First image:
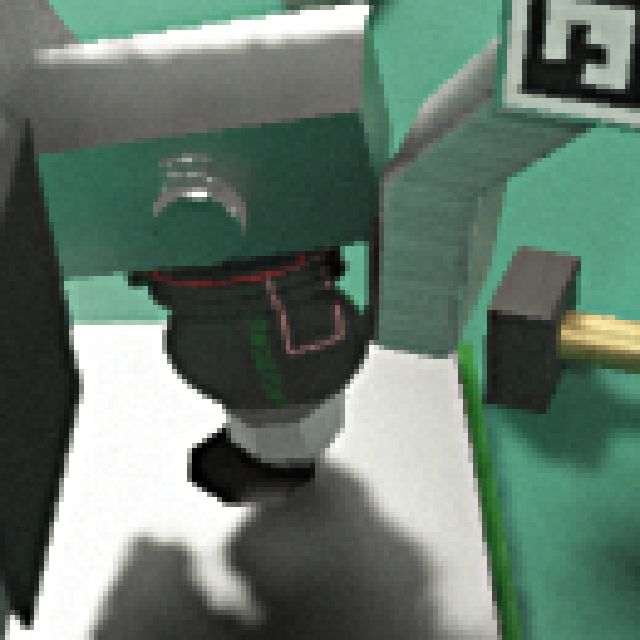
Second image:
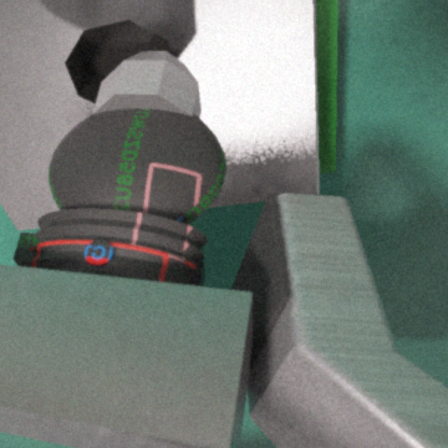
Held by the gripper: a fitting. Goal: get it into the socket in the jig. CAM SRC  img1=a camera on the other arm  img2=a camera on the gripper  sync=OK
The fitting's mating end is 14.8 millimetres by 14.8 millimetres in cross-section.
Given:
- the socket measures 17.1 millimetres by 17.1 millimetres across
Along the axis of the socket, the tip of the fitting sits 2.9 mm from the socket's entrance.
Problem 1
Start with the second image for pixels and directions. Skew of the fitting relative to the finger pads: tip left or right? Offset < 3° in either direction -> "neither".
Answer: right

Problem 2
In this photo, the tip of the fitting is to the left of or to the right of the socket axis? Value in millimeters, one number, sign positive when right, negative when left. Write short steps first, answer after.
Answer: Tip at (157,72), socket at (120,69)
Gap along the axis ≈ 2.9 mm
Pushed straight in, it lands at (158,60)
Its miss has a component of 37.0 px right
Scale that way ≈ 6.24 px/mm
Offset = 37.0 / 6.24 = 5.9 mm
Final answer: 5.9

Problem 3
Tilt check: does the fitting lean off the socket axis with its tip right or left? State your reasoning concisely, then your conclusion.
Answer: Tip at (157,72)
50 mm back along its center line: (84,375)
If it were straight, that would be at (138,362)
The difference has a component of 52.6 px left
At about 8.26 px/mm, that's 52.6 / 8.26 = 6.4 mm
Its back end leans asin(6.4 / 50) = 7° that way, so its tip points right
Final answer: right

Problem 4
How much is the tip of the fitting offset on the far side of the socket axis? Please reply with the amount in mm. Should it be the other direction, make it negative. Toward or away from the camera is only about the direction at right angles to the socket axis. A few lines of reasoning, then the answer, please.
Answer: The second image: tip at (157,72), socket at (120,69)
The first image: tip at (296,441), socket at (250,462)
Let g be the gap along the axis, d the offset away from the second image's camera, and s the offset to the right in the second image
s ≈ 5.9 mm
In the second image it looks -0.2 mm out along the axis: 0.63 g + 0.77 d - 0.03 s = -0.2
In the first image it looks 2.3 mm out along the axis: 0.76 g - 0.61 d - 0.23 s = 2.3
Solving: g = 2.9 mm, d = -2.4 mm
Final answer: -2.4

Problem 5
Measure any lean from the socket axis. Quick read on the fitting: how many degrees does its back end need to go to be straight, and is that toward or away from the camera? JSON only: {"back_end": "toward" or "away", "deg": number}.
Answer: {"back_end": "toward", "deg": 9}

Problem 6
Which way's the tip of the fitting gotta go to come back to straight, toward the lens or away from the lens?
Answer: Away
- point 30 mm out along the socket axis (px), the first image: (235,275)
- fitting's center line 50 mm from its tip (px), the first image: (203,137)
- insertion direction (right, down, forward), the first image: [0.03, 0.77, 0.64]
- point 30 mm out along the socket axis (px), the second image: (104,214)
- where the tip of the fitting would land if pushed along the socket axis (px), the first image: (297,458)
